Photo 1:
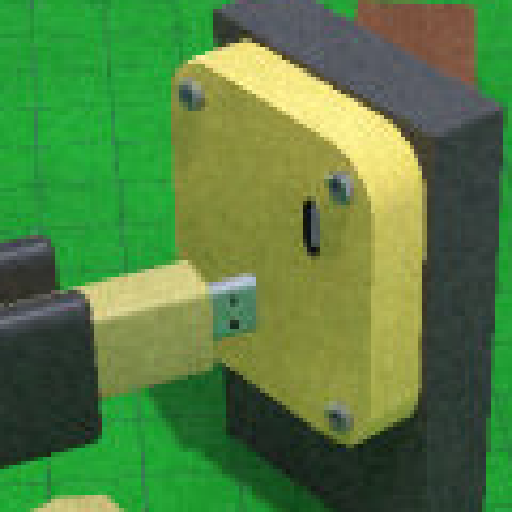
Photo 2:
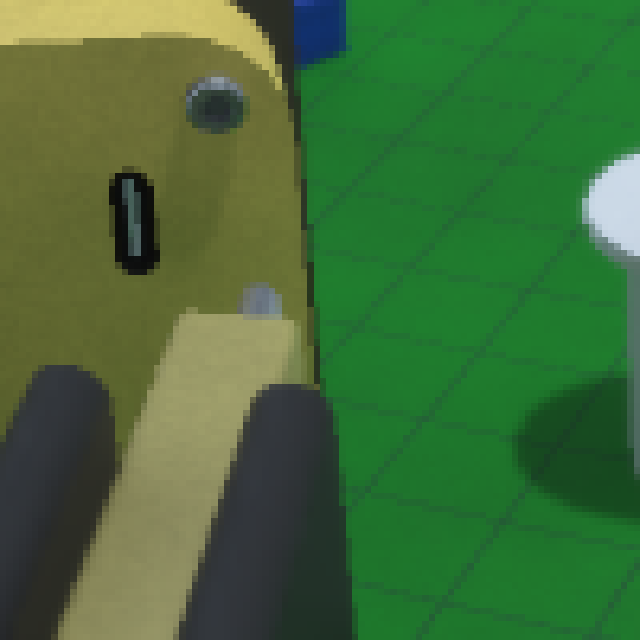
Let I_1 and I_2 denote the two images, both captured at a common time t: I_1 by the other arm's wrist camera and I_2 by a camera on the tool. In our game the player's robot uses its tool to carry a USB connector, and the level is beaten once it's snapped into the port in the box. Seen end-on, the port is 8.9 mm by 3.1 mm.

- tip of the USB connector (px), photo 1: (255, 300)
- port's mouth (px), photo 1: (311, 228)
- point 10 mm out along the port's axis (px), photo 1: (251, 255)
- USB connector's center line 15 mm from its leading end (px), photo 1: (141, 330)
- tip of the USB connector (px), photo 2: (264, 332)
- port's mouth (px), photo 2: (134, 223)
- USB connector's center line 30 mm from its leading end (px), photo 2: (177, 600)
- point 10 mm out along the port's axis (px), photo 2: (145, 291)
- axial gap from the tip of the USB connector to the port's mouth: 1.55 cm
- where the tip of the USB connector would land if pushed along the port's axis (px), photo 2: (237, 224)
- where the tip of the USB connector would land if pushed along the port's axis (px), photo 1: (348, 256)
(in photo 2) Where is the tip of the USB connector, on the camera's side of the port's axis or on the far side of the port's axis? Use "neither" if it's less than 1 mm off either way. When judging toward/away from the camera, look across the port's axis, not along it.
far side
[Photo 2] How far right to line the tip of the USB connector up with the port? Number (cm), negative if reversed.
-0.73
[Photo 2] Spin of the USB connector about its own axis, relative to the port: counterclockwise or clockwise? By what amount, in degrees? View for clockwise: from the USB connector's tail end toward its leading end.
0.0°
